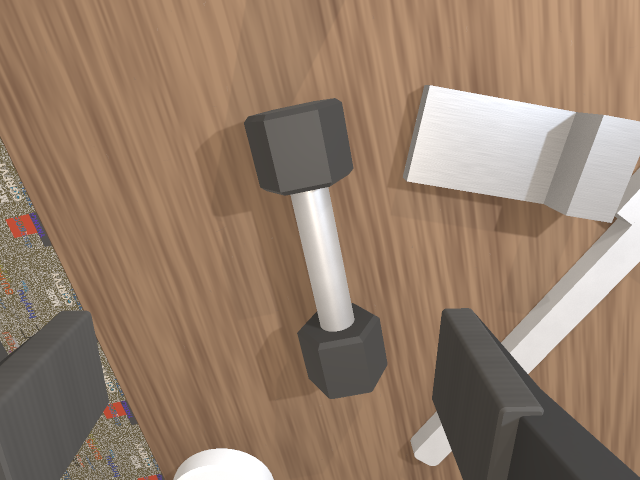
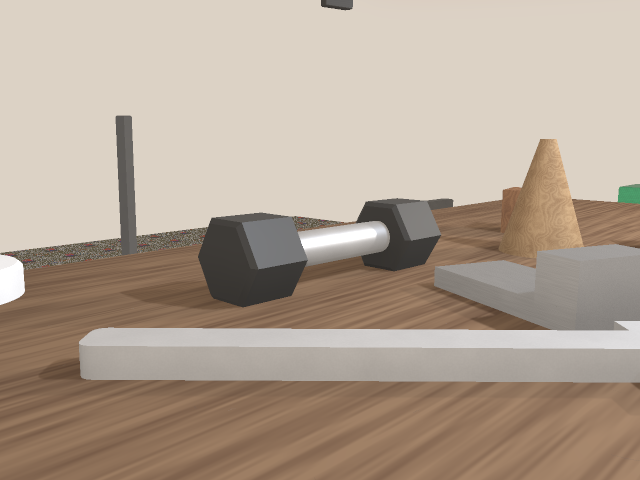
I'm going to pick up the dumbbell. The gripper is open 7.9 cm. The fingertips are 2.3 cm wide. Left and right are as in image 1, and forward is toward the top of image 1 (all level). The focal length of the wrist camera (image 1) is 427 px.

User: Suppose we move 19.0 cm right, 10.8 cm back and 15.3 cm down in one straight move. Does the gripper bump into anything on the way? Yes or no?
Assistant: No

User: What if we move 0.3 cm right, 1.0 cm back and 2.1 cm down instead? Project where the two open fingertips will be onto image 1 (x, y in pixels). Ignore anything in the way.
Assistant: (151, 345) and (424, 343)

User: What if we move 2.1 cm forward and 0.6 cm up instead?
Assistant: (70, 287) and (453, 285)

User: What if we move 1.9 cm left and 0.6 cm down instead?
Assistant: (34, 345) and (354, 343)

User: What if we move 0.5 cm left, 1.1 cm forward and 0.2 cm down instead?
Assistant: (74, 313) and (418, 311)

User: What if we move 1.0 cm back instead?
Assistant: (108, 393) and (432, 390)

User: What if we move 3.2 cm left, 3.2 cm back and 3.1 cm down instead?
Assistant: (64, 385) and (305, 382)

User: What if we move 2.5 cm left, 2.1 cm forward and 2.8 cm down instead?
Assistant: (45, 235) and (327, 235)
